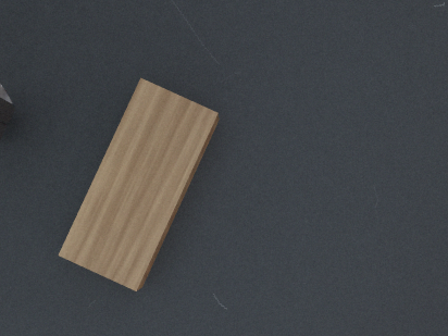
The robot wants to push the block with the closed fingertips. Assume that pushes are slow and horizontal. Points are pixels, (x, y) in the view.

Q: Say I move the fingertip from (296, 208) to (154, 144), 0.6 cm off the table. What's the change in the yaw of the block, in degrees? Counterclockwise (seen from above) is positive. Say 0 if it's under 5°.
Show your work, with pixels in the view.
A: In the view, it goes mostly left.
The center of mass is at (141, 185).
The push's line passes above the center of mass.
Pushing left, above the center of mass, turns it counterclockwise.
Answer: 28
